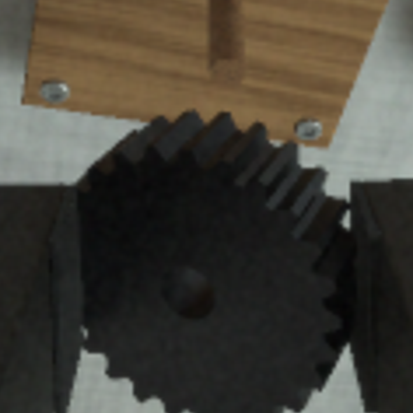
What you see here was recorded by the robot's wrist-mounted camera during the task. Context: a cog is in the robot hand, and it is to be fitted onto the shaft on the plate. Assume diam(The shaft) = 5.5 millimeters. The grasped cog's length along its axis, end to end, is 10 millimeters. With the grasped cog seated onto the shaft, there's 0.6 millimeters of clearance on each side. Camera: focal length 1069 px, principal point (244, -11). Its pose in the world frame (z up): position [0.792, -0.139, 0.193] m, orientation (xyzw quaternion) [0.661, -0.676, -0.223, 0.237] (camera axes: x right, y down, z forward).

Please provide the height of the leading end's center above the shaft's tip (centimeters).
3.2

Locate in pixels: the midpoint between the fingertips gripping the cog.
(215, 262)

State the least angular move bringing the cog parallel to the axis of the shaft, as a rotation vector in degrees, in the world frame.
[24, -19, 0]

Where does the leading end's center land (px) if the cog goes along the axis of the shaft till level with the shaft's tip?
(221, 70)

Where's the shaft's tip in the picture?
(227, 72)

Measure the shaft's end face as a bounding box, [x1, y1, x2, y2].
[208, 58, 246, 86]

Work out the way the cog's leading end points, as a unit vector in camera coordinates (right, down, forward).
[0.38, -0.29, 0.88]

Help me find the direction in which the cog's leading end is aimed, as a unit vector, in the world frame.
[-0.32, -0.40, -0.86]

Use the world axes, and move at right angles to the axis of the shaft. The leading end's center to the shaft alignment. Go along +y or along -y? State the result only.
-y

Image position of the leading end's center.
(224, 247)

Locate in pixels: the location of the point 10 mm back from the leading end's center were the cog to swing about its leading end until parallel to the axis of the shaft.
(225, 318)

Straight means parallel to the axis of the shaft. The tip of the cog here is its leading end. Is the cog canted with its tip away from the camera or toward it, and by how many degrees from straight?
Tip away from the camera, 20°

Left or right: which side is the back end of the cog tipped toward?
Left

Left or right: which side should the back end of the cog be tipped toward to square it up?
Right

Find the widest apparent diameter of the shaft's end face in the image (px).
38

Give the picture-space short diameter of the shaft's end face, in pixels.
28
